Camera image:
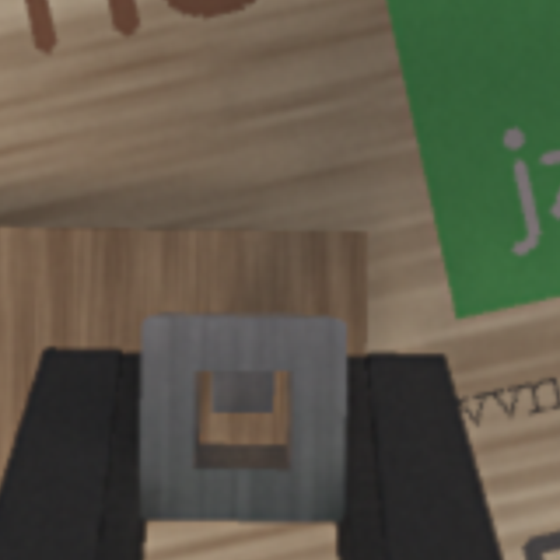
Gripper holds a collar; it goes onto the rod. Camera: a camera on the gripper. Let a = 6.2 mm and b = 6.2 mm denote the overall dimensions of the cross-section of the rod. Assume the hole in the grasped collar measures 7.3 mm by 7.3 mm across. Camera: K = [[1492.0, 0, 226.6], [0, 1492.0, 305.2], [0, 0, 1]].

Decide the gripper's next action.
It's lined up and straight, so guide it straight on.
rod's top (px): [242, 381]
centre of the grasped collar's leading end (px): [243, 401]
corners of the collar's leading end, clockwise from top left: [156, 311], [333, 314], [330, 491], [153, 488]
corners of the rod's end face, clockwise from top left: [211, 350], [274, 350], [273, 413], [211, 412]
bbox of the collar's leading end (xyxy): [153, 311, 333, 491]
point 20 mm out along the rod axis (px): [242, 397]
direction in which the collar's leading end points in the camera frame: [0.01, -0.01, 1.00]

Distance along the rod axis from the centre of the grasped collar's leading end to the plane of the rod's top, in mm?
Can't tell exactly from nearly end-on: about 12 to 28 mm. A side view would settle it.
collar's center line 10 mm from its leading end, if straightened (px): [243, 411]
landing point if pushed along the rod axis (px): [243, 385]
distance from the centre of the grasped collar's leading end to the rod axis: 0 mm
